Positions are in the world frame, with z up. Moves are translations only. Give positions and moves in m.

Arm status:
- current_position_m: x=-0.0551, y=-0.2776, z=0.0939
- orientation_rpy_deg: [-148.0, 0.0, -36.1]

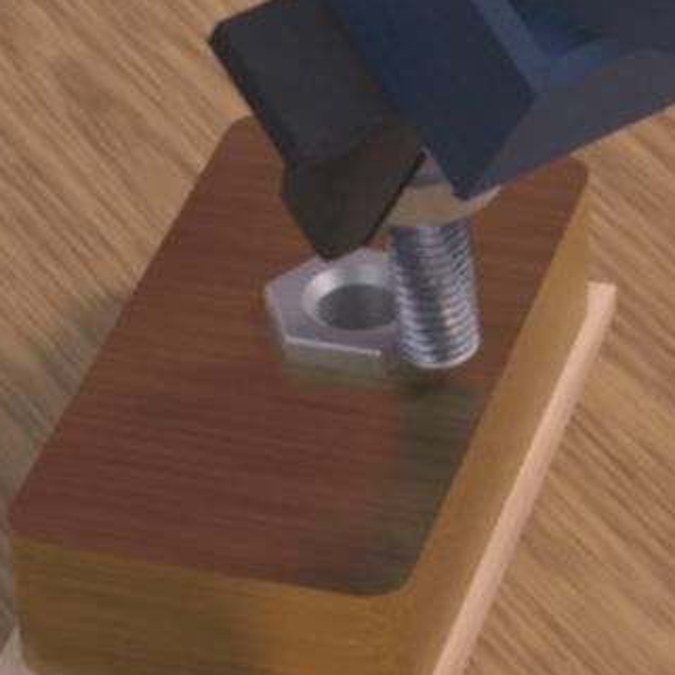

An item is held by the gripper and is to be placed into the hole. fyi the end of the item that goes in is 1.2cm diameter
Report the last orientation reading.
[-148.0, 0.0, -36.1]
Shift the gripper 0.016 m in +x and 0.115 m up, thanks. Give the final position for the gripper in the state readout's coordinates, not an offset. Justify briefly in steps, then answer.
Now at x=-0.0551, y=-0.2776, z=0.0939
Move by x=0.0160, y=0.0000, z=0.1150
x: -0.0551 + 0.0160 = -0.0391
y: -0.2776 + 0.0000 = -0.2776
z: 0.0939 + 0.1150 = 0.2089
So: x=-0.0391, y=-0.2776, z=0.2089
